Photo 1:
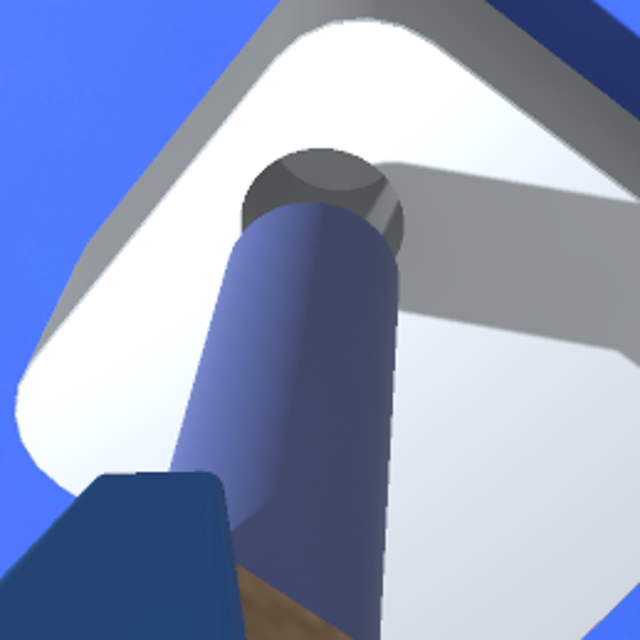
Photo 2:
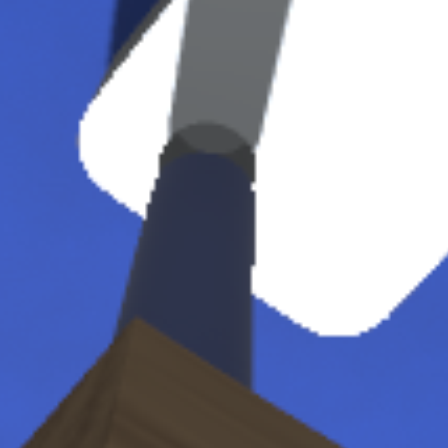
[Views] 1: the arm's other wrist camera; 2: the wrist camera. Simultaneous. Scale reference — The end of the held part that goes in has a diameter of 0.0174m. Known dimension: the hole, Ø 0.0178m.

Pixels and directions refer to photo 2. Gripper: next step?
It's lined up and straight, so push it straight in.
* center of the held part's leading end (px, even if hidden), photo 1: [313, 276]
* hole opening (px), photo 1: [322, 224]
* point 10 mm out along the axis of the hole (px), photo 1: [315, 264]
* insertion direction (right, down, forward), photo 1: [0.01, -0.36, 0.93]
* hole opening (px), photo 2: [207, 168]
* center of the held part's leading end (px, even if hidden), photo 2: [203, 197]
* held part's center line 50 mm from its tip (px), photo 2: [181, 362]
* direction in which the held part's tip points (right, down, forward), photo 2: [-0.05, -0.32, 0.95]
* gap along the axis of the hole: 12.6 mm
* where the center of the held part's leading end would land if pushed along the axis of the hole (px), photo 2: [207, 168]
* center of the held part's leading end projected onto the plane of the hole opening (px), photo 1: [322, 224]
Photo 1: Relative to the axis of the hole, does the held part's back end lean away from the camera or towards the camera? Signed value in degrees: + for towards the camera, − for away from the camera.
0
